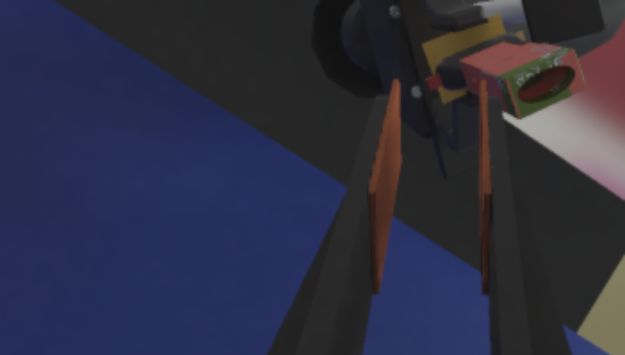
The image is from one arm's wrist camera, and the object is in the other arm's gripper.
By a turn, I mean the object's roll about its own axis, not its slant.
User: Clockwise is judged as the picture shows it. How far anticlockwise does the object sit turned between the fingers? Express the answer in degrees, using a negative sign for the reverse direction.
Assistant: 5
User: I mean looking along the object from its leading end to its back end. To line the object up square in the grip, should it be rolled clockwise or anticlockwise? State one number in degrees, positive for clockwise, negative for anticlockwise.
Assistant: 5
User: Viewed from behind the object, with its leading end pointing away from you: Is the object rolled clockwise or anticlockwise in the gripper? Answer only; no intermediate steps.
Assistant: Clockwise
